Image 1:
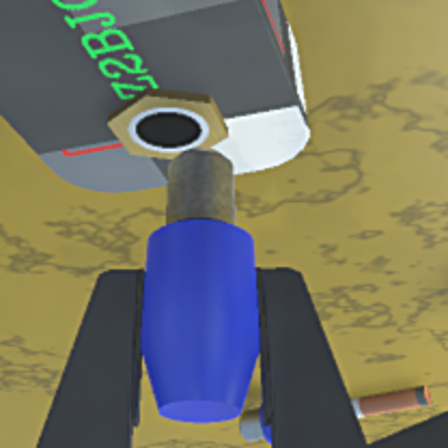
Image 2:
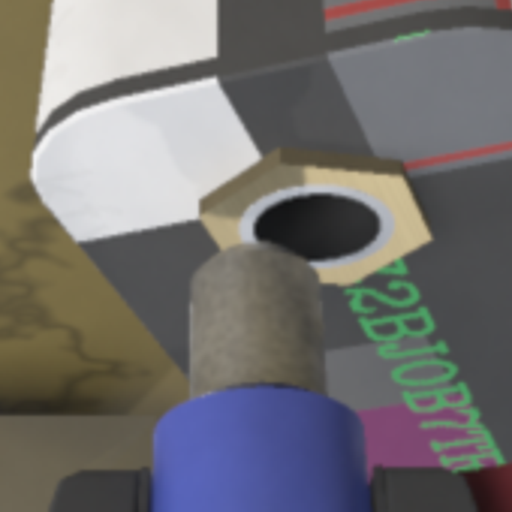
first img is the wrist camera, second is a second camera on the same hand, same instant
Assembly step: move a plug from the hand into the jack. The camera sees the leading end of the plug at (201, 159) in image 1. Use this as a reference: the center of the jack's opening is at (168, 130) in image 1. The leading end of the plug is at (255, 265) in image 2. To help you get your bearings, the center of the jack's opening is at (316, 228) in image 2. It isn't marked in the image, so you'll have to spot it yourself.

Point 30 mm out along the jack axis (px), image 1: (161, 326)
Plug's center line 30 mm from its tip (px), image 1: (200, 367)
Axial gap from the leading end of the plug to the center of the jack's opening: 4.4 mm
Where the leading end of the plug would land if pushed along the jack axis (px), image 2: (254, 218)
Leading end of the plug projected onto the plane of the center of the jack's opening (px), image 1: (200, 135)
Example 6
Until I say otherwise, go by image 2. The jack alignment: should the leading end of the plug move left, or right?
Right
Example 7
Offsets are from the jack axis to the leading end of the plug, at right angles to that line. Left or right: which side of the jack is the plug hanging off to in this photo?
left
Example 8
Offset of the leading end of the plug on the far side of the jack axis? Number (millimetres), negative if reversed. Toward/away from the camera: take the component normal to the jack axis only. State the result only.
-1.8
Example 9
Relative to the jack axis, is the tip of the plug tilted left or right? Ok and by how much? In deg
Left, 1 degree
